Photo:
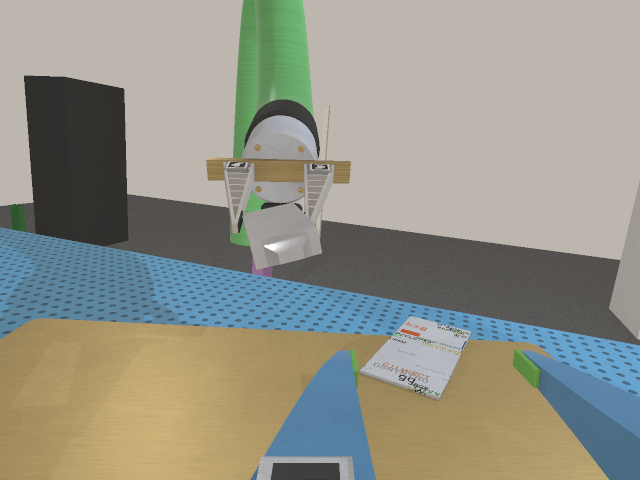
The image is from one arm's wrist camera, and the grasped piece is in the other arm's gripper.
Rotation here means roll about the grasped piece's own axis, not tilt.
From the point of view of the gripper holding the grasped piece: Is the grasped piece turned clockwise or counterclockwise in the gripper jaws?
Clockwise

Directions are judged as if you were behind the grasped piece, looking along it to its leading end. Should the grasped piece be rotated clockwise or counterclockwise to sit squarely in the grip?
Counterclockwise

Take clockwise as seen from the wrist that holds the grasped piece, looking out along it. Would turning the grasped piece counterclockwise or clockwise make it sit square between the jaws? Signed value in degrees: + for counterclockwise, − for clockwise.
12.6
